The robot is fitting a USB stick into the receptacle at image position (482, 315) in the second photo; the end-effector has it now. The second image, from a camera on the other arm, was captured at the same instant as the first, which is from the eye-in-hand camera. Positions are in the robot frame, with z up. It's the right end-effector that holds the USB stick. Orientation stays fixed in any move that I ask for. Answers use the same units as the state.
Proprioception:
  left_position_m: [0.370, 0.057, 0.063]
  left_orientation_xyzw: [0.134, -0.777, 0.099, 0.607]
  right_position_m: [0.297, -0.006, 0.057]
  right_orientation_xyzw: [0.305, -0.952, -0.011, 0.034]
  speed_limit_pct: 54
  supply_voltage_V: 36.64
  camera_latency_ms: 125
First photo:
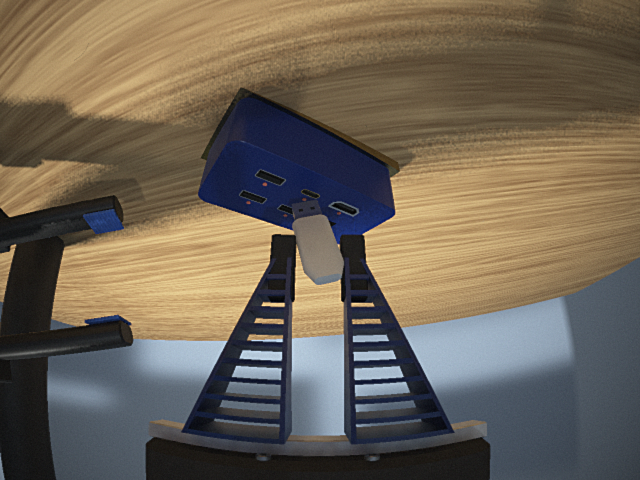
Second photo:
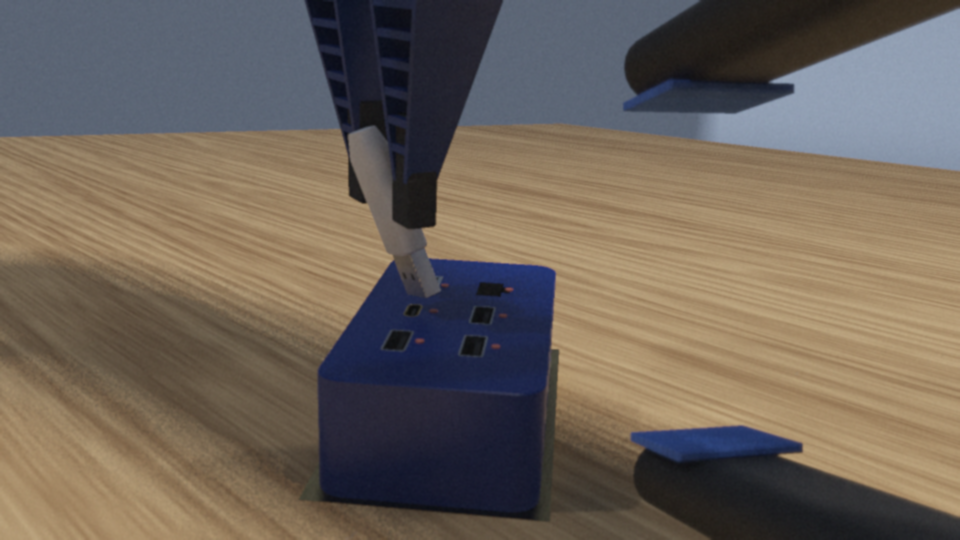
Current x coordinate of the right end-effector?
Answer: 0.297 m
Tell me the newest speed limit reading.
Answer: 54%
